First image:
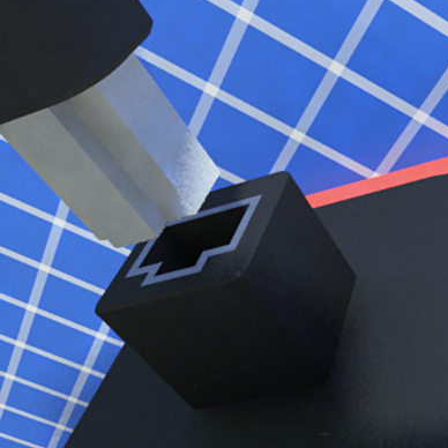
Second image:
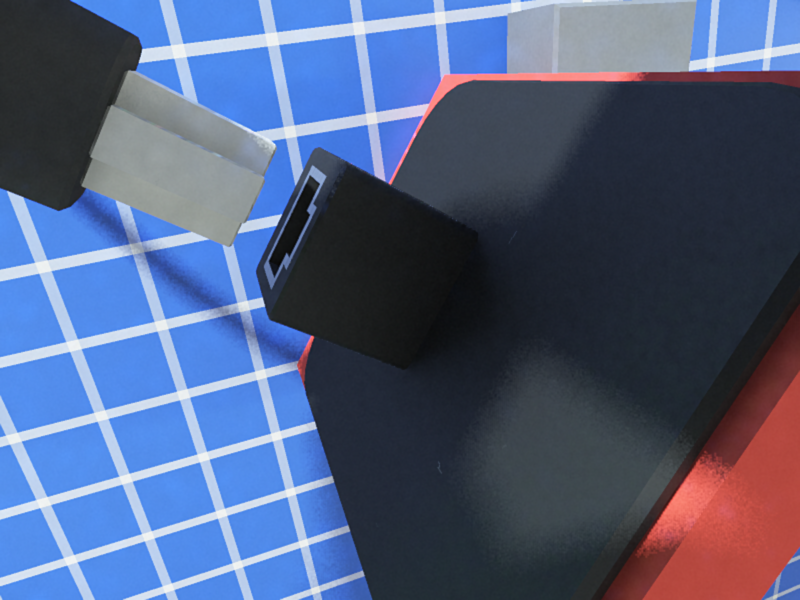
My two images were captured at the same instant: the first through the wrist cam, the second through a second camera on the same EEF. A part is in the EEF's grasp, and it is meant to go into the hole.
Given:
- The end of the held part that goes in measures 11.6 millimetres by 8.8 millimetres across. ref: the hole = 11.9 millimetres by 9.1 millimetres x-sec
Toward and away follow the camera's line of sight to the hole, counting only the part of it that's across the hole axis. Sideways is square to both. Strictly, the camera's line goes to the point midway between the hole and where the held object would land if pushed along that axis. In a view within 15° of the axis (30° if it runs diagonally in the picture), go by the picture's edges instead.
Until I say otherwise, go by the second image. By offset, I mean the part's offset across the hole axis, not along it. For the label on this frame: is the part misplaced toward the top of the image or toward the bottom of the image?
Top
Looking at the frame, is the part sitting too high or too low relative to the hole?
Too high
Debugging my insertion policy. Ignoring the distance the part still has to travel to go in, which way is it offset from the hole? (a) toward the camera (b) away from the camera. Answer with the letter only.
a
